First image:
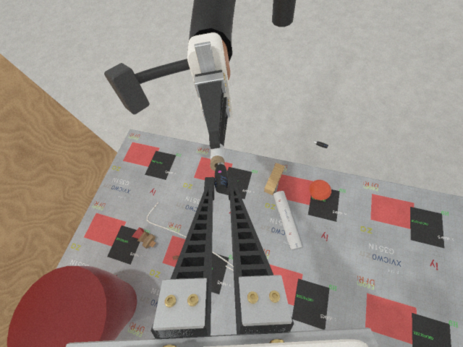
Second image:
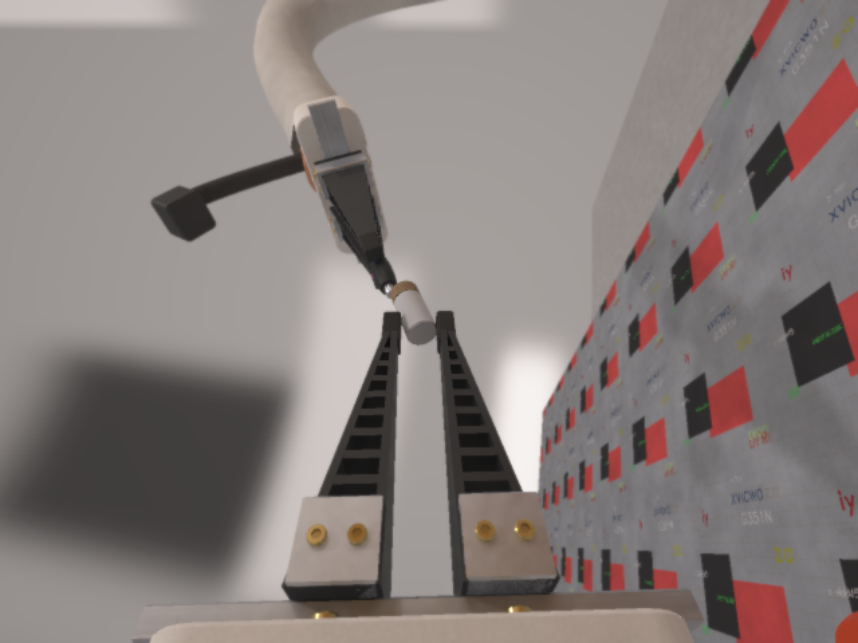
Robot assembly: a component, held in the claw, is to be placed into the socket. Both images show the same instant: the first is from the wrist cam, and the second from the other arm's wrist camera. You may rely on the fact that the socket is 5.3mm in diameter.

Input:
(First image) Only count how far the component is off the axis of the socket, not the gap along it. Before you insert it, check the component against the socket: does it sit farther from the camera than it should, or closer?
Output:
Closer
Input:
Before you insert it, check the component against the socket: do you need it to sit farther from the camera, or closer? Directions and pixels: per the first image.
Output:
Farther
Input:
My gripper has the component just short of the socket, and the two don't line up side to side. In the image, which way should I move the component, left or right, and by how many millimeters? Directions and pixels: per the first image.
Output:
Left, 2.8 mm
